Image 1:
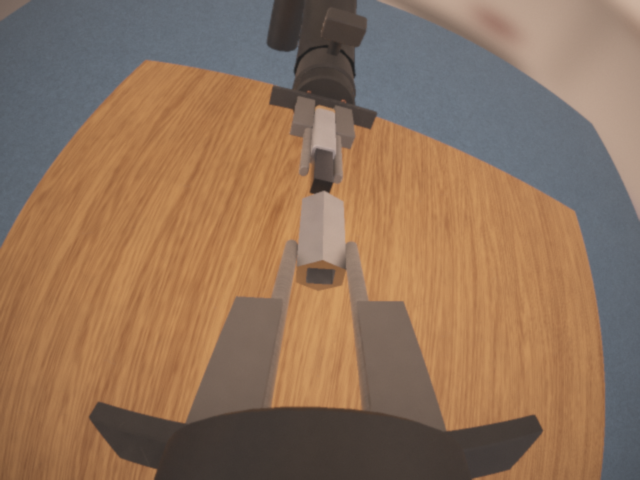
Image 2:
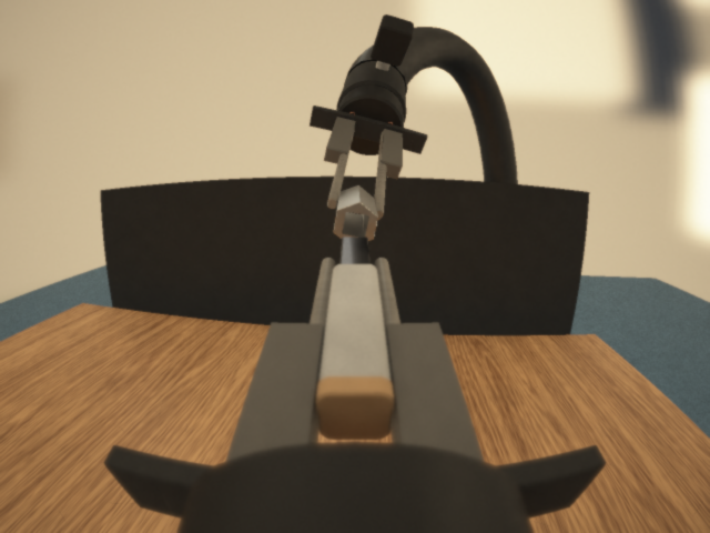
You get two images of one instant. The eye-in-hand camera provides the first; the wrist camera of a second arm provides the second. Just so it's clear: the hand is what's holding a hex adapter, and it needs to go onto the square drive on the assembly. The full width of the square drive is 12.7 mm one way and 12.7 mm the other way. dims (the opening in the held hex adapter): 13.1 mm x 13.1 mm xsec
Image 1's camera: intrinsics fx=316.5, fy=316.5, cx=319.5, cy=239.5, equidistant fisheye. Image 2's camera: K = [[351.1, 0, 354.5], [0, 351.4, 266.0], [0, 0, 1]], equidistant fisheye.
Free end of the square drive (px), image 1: (321, 187)
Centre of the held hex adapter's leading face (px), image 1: (321, 208)
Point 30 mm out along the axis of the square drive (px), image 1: (320, 221)
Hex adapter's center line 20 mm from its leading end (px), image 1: (321, 234)
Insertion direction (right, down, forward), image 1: [0.02, -0.75, 0.66]
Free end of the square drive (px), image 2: (355, 249)
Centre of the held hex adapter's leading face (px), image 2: (355, 224)
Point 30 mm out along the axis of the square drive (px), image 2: (355, 229)
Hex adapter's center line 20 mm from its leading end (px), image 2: (355, 214)
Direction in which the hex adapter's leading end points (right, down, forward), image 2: [0.01, 0.41, -0.91]
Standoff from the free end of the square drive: 23.8 mm
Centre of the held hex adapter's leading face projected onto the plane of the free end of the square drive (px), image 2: (355, 240)
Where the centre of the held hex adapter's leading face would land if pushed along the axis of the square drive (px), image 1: (322, 182)
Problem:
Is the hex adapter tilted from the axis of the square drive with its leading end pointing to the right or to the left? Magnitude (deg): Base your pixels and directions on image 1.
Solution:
0°
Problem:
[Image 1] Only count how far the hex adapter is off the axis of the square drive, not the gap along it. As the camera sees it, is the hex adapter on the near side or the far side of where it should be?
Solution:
the near side
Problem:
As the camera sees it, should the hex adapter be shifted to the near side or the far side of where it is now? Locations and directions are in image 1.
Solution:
the far side
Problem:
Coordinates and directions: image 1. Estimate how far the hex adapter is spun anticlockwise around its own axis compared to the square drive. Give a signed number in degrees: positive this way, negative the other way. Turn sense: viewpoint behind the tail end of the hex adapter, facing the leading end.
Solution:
10
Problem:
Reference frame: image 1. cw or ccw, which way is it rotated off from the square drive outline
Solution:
ccw
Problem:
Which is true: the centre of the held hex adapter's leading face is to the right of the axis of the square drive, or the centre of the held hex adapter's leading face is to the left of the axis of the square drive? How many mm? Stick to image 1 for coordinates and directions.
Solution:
Right, 0.8 mm
